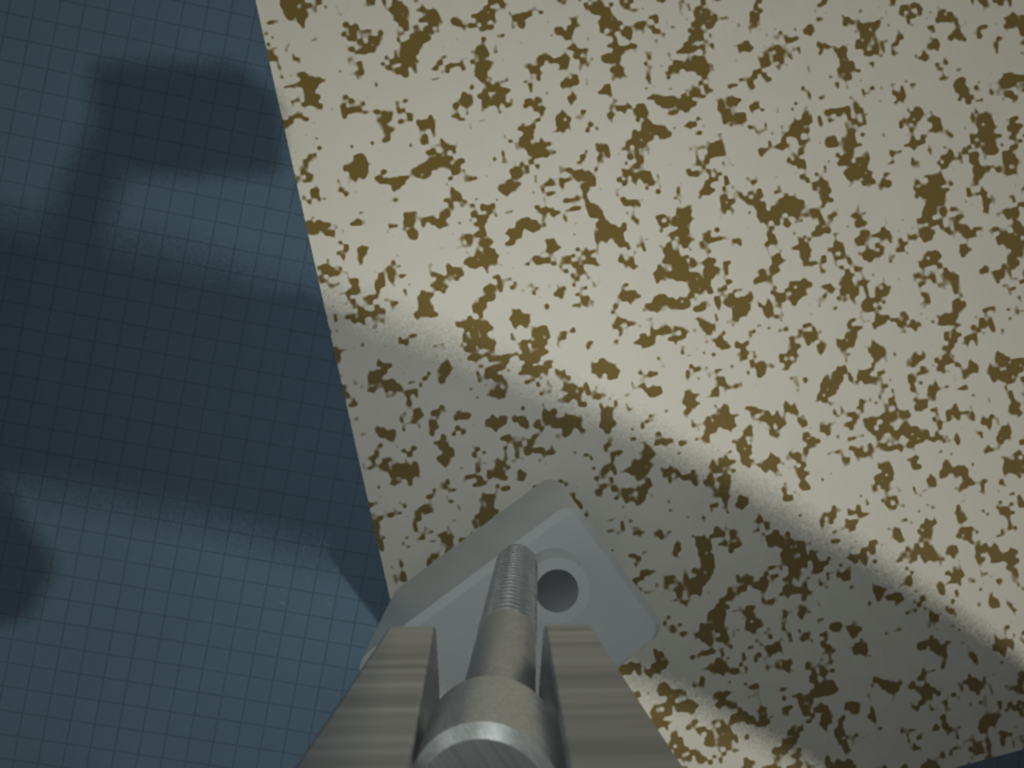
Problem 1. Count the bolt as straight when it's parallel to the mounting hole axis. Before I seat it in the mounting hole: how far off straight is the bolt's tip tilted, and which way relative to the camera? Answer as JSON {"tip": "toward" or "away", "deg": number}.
{"tip": "away", "deg": 2}
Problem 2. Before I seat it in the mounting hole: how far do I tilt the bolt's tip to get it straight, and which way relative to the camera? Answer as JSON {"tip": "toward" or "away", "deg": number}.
{"tip": "toward", "deg": 2}
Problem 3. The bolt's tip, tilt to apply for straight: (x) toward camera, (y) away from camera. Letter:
x
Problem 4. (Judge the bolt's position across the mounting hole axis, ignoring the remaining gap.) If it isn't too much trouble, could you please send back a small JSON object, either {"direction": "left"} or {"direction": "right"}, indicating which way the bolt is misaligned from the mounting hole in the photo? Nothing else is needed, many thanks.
{"direction": "left"}
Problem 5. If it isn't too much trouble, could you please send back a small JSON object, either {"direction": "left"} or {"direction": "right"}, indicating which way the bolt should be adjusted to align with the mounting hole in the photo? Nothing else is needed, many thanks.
{"direction": "right"}
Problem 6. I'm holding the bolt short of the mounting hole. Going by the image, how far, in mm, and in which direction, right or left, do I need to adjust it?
8 mm, right
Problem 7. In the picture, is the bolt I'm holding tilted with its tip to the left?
No
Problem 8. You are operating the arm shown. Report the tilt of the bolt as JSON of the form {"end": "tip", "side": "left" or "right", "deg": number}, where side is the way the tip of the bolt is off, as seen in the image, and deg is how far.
{"end": "tip", "side": "right", "deg": 5}
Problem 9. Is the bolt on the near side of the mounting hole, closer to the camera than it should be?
Yes
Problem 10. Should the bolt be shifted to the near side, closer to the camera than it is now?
No
